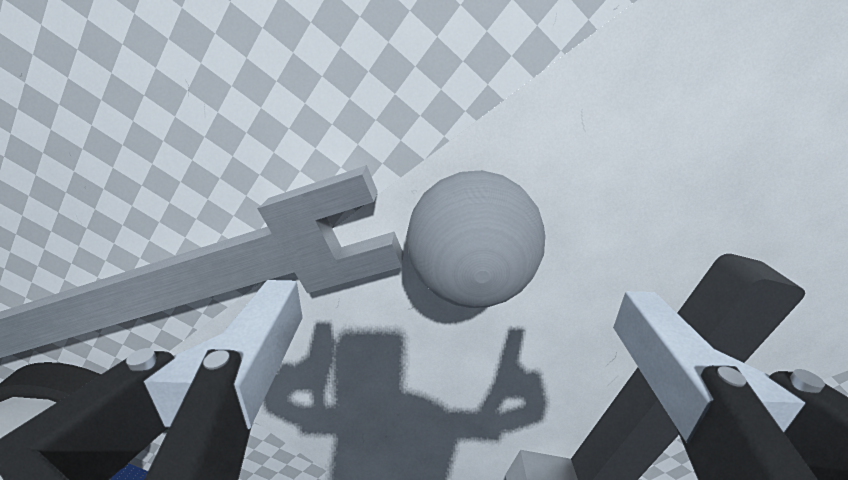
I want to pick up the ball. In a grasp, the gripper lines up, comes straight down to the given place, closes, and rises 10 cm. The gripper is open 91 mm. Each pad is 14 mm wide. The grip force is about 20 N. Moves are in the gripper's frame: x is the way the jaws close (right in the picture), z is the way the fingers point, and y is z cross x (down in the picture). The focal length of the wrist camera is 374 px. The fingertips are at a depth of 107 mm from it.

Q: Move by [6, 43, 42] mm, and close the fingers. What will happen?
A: The fingers miss it, and close on air.

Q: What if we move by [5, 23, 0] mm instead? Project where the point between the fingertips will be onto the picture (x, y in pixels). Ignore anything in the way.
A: [470, 365]

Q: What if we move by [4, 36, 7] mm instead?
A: [463, 377]
